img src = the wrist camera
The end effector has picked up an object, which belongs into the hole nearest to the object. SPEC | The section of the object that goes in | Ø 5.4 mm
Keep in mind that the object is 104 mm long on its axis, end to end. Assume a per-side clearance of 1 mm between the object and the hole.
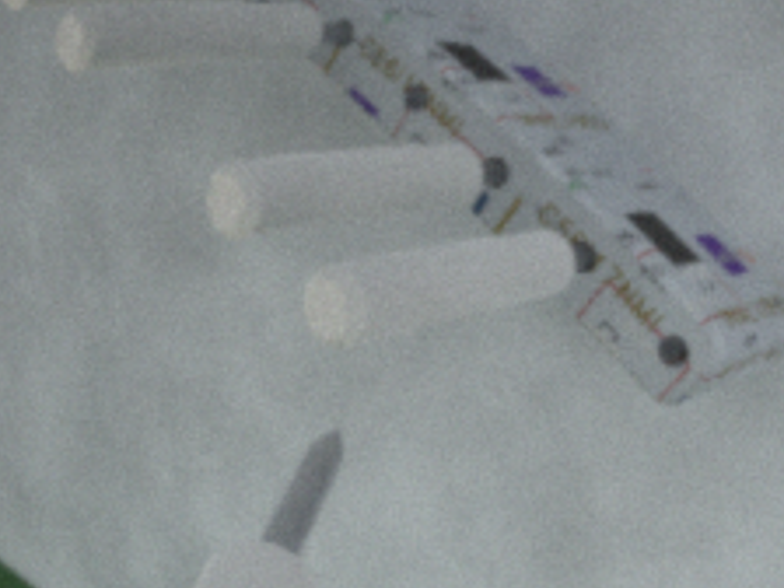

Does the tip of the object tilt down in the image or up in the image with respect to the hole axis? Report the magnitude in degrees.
up, 20.4 degrees

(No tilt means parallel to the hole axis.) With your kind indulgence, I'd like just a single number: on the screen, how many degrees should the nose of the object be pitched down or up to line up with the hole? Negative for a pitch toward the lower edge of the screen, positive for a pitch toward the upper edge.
-20.4°

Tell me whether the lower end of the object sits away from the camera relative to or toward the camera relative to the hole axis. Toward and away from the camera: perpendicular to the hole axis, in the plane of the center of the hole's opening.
away

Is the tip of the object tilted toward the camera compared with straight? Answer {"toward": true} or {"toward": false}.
{"toward": false}

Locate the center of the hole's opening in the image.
(673, 351)

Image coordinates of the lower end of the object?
(338, 430)

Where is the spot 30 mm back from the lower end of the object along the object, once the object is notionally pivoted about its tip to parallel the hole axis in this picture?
(181, 493)

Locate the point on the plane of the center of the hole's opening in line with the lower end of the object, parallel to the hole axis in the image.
(624, 335)

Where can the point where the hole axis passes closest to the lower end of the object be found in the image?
(397, 453)
